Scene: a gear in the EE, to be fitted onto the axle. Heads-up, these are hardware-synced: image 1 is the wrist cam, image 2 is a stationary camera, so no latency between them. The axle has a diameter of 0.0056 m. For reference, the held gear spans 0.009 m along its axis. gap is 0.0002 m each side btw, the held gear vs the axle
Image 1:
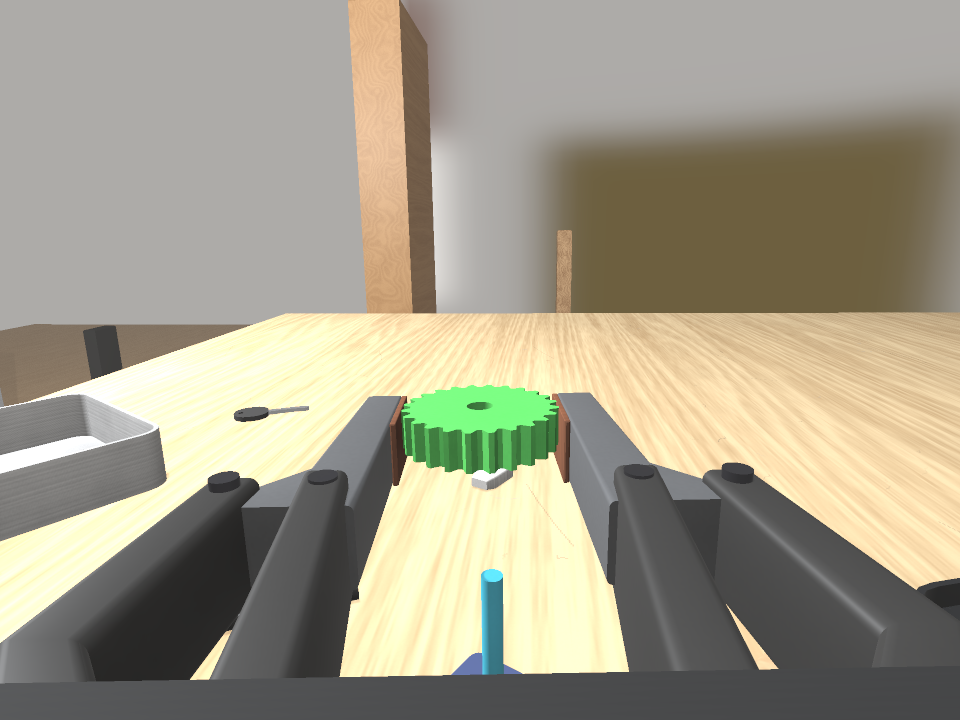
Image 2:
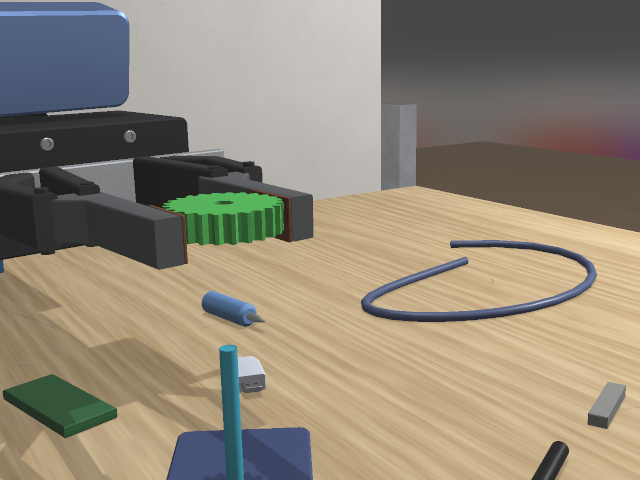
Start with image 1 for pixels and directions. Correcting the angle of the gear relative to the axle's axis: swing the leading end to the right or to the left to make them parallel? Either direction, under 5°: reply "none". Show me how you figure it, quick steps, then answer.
Leading end at (480, 441)
10 mm back along its center line: (479, 400)
If it were straight, that would be at (480, 400)
The difference has a component of 0.4 px to the left
At about 4.36 px/mm, that's 0.4 / 4.36 = 0.1 mm
Its top leans asin(0.1 / 10) = 1° that way, so its leading end points to the right
So: none

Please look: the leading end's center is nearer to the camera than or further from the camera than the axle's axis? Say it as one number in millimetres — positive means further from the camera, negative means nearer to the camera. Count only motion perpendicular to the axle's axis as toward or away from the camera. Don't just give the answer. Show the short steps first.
Image 1: leading end at (480, 441), axle at (491, 575)
Image 2: leading end at (224, 231), axle at (228, 348)
Let g be the gap along the axis, d the offset away from image 1's camera, and s the offset to the right in image 1
s ≈ -2.2 mm
In image 1 it looks 29.2 mm out along the axis: 0.83 g + 0.56 d = 29.2
In image 2 it looks 35.1 mm out along the axis: 0.93 g - 0.32 d - 0.19 s = 35.1
Solving: g = 36.6 mm, d = -2.1 mm
So: -2.1

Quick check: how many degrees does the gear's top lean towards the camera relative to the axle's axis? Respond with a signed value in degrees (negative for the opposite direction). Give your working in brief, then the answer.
Leading end at (480, 441)
10 mm back along its center line: (479, 400)
If it were straight, that would be at (480, 400)
The difference has a component of 0.0 px nearer to the camera
At about 1.29 px/mm, that's 0.0 / 1.29 = 0.0 mm
Its top leans asin(0.0 / 10) = 0° that way
So: 0

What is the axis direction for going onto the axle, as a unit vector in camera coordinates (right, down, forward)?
[0.02, 0.97, 0.23]

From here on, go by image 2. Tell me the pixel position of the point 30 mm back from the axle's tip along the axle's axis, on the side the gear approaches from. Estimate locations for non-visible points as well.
(223, 254)

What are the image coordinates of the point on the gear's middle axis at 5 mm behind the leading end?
(223, 215)

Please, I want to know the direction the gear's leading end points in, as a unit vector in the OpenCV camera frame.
[0.01, 0.97, 0.24]

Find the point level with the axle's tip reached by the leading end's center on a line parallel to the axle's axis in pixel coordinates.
(230, 344)

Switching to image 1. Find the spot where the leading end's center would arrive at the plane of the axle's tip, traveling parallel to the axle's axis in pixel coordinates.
(483, 580)

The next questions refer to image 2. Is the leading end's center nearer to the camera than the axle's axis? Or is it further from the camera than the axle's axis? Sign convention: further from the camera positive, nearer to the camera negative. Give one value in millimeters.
3.0

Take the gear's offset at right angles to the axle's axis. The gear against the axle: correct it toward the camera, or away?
toward the camera
